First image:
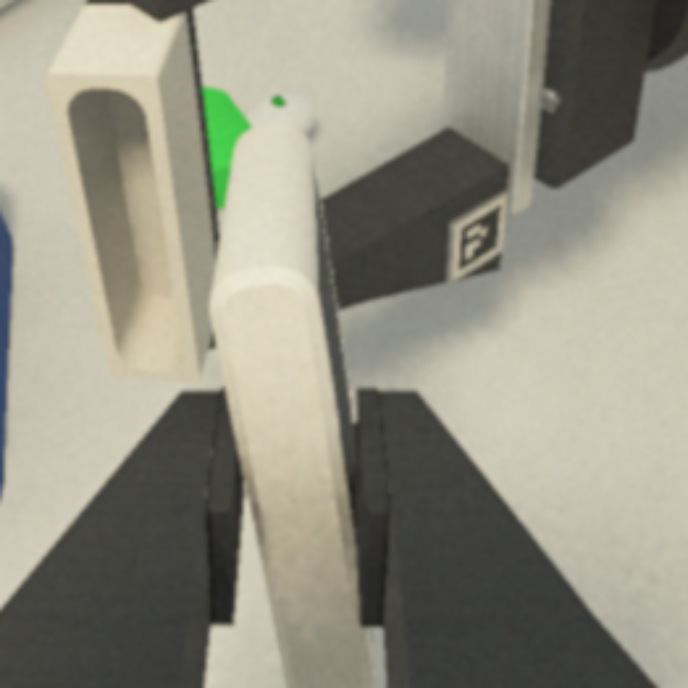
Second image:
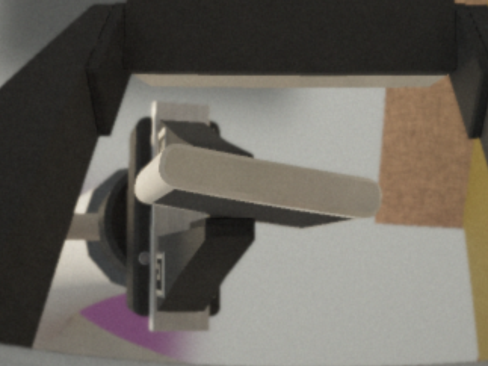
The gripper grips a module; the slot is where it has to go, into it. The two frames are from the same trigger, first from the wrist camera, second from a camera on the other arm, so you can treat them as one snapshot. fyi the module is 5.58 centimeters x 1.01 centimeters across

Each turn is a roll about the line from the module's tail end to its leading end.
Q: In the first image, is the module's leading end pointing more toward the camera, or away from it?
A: Away
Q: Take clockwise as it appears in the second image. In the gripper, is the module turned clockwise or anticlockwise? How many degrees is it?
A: Clockwise, 8.6 deg
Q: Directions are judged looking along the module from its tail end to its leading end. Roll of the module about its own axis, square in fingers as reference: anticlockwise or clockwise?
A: Anticlockwise
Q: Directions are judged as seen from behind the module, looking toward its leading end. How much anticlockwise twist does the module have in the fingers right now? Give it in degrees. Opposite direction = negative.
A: 8.6
